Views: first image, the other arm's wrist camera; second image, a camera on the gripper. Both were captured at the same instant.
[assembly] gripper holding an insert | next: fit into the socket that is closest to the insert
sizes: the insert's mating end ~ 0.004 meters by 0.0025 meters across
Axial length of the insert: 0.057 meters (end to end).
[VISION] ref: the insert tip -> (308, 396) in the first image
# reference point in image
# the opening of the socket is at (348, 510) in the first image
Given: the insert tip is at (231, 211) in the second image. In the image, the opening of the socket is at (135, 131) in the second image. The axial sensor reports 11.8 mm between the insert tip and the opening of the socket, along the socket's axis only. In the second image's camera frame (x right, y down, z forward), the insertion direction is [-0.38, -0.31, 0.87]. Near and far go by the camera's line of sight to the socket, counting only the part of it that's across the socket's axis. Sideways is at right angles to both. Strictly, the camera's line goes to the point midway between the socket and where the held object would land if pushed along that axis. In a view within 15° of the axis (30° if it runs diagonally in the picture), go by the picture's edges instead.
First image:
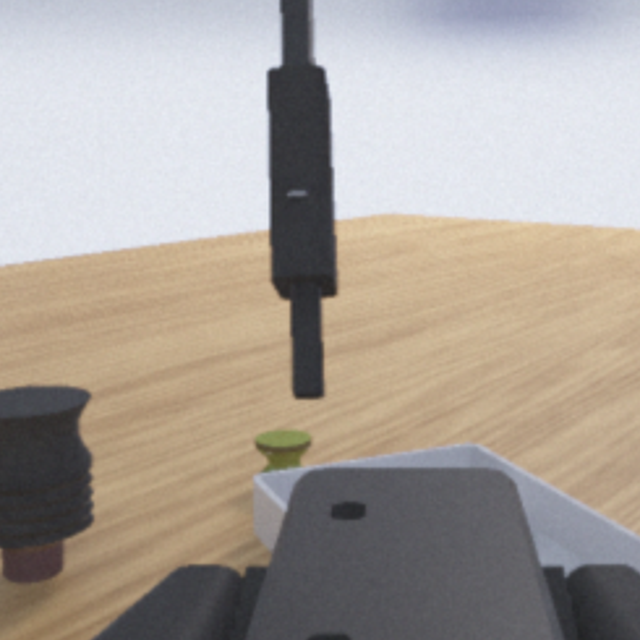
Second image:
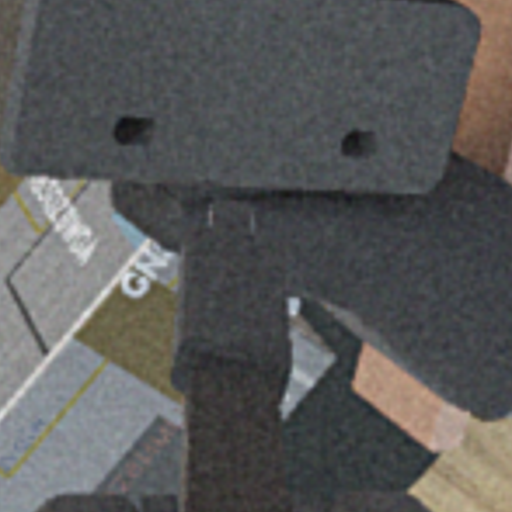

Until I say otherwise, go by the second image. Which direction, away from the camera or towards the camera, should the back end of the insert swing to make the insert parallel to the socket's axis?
away

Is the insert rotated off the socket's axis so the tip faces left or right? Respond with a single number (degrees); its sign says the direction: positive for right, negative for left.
17

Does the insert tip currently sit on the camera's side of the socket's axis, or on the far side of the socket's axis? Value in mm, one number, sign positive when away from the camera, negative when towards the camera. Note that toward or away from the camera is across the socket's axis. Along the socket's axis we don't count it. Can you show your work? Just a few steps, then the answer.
The second image: tip at (231, 211), socket at (135, 131)
The first image: tip at (308, 396), socket at (348, 510)
Let g be the gap along the axis, d the offset away from the second image's camera, and s the offset to the right in the second image
s ≈ 1.9 mm
In the second image it looks 11.4 mm out along the axis: 0.49 g + 0.87 d - 0.01 s = 11.4
In the first image it looks 9.1 mm out along the axis: 0.94 g - 0.24 d - 0.24 s = 9.1
Solving: g = 11.8 mm, d = 6.5 mm
Final answer: 6.5

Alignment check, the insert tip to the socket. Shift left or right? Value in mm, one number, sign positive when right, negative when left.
-1.9
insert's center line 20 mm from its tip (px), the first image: (302, 166)
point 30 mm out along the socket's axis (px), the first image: (347, 170)
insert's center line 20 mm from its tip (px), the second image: (231, 320)
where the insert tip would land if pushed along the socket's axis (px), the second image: (186, 161)
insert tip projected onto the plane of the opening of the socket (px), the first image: (309, 537)
